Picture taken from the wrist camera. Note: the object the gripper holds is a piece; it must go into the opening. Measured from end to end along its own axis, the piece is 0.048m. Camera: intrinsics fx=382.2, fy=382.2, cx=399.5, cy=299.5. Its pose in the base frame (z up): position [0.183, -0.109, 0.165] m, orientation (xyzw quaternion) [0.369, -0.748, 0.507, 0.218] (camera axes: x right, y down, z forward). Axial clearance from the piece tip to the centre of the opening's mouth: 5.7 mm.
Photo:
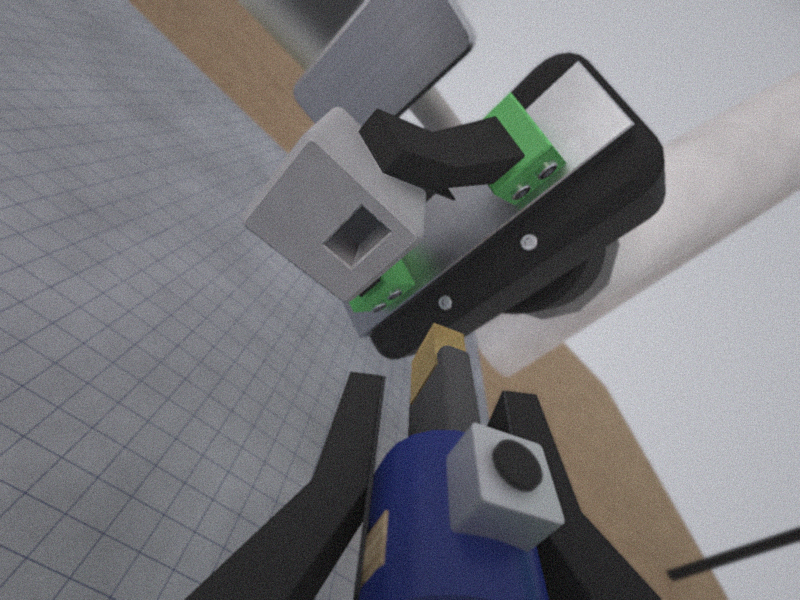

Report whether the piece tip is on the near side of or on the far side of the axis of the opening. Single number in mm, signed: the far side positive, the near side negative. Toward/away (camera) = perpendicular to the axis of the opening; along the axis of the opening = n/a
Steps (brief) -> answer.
Leading end at (436, 346), opening at (356, 239)
Gap along the axis ≈ 5.7 mm
Pushed straight in, it lands at (436, 328)
Its miss has a component of 76.7 px to the far side
Scale that way ≈ 3.94 px/mm
Offset = 76.7 / 3.94 = 19.5 mm
So: 19.5
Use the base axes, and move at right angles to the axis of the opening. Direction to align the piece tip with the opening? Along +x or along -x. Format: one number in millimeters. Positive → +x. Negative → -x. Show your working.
Move right ≈ -19.1 mm, along [-0.74, -0.30, 0.60]
Move to the far side ≈ -19.5 mm, along [-0.50, -0.35, -0.79]
x: -19.1 × -0.74 + -19.5 × -0.5 = 23.9 mm
So: 23.9
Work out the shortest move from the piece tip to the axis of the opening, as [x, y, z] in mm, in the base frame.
[23.9, 12.6, 3.8]
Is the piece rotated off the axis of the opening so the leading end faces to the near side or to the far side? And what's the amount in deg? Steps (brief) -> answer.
If it were straight, the piece would be seen about 44° from end-on
It's seen about 39° from end-on
Its tail end leans 44 - 39 = 5° to the near side, so its leading end points to the far side
So: Far side, 5°
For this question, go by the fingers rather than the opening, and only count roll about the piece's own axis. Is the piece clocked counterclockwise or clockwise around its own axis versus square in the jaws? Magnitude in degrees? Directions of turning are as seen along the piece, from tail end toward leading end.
Clockwise, 16°
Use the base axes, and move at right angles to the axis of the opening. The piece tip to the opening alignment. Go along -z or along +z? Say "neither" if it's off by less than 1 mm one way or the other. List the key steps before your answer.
Move right ≈ -19.1 mm, along [-0.74, -0.30, 0.60]
Move to the far side ≈ -19.5 mm, along [-0.50, -0.35, -0.79]
z: -19.1 × 0.6 + -19.5 × -0.79 = 3.9 mm
So: +z
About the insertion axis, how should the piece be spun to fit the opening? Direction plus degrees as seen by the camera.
CW 22°
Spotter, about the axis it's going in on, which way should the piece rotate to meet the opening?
Clockwise
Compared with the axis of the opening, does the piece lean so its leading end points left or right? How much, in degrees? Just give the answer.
Left, 1°
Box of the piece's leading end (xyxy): [413, 322, 461, 368]
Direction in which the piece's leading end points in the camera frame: [0.05, -0.53, 0.85]
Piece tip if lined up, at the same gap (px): (350, 254)
